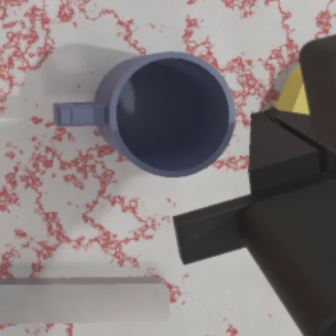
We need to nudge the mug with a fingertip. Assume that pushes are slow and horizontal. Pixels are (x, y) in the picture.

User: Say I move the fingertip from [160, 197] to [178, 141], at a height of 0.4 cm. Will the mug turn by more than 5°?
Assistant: Yes.
